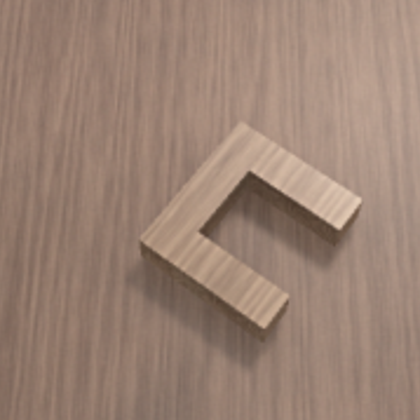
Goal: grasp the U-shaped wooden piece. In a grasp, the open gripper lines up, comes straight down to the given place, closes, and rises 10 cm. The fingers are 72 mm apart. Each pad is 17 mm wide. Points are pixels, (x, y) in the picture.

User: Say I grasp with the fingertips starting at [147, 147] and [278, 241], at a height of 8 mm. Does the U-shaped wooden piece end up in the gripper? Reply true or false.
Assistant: true
